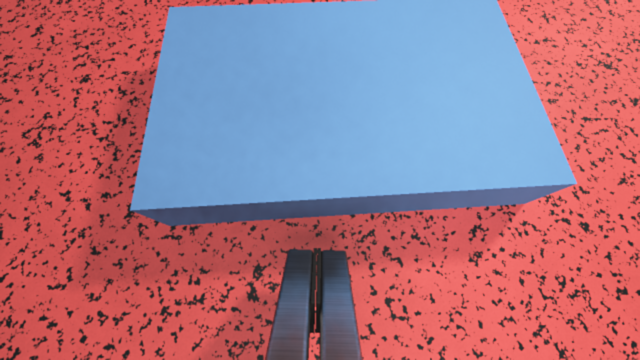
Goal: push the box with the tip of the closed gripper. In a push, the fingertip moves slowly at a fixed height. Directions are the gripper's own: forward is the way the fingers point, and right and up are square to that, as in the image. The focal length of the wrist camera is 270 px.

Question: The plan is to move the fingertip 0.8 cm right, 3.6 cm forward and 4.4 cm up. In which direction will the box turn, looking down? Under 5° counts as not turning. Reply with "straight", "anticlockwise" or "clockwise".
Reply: straight

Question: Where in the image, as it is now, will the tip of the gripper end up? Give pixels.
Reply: (336, 138)
